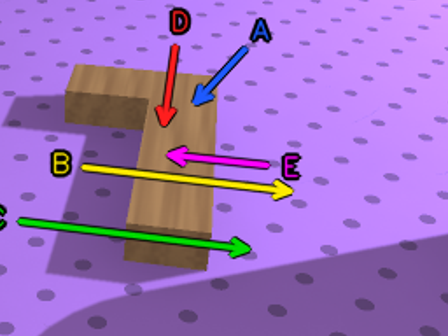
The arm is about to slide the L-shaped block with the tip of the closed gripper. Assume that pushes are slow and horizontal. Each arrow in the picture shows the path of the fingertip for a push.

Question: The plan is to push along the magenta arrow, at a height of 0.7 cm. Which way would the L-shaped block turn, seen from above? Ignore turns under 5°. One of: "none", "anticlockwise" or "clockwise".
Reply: clockwise
